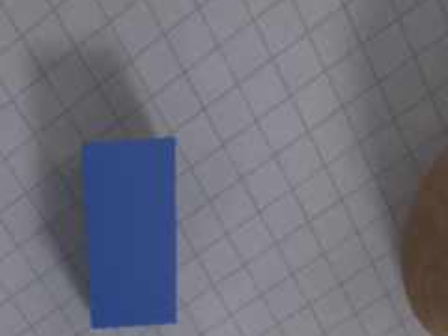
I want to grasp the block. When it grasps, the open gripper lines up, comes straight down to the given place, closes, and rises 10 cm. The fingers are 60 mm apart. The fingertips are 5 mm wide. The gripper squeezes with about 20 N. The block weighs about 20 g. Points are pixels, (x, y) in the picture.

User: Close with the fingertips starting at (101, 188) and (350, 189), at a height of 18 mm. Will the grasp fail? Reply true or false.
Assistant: true
